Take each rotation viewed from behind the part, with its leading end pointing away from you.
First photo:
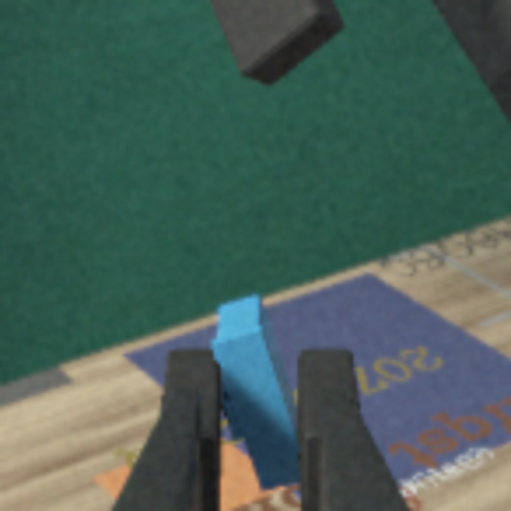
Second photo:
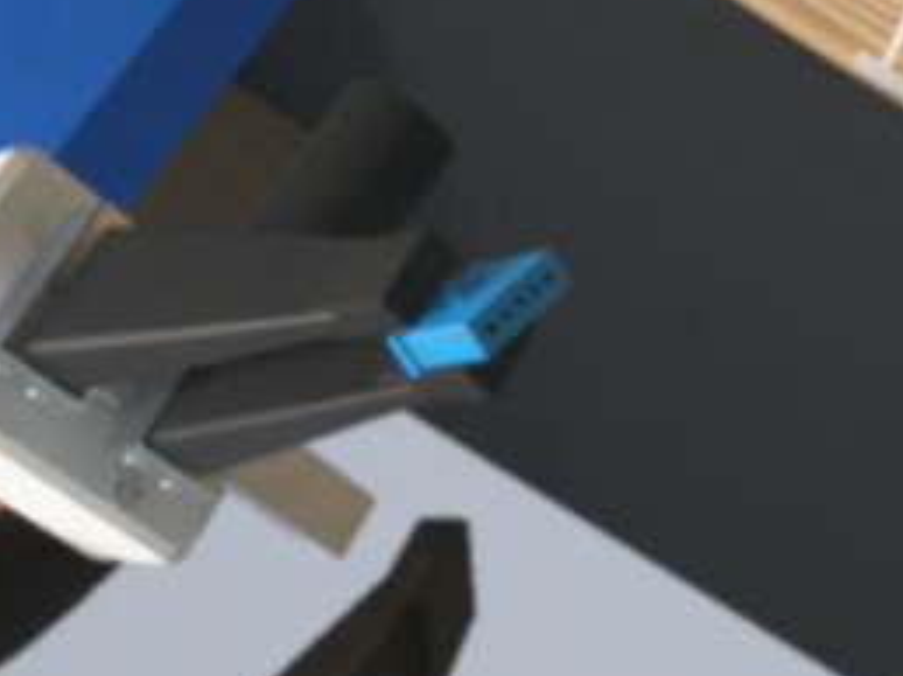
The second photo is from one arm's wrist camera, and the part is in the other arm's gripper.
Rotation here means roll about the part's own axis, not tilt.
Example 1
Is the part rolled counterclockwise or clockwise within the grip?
counterclockwise

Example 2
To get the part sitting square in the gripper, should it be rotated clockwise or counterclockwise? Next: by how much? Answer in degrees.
17.6 degrees clockwise
